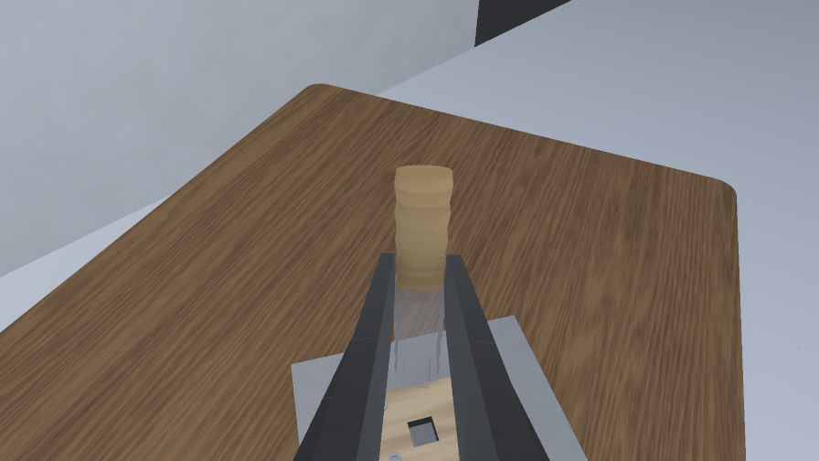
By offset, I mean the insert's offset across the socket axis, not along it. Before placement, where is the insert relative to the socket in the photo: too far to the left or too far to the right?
It's too far to the left.
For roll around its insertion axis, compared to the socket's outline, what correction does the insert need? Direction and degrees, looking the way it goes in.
Counterclockwise 16°
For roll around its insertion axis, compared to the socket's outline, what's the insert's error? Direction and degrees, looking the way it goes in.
Clockwise 16°
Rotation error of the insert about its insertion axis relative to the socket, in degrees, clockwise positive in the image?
+16
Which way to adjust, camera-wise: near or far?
Near.
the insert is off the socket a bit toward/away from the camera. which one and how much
away, 6.1 mm
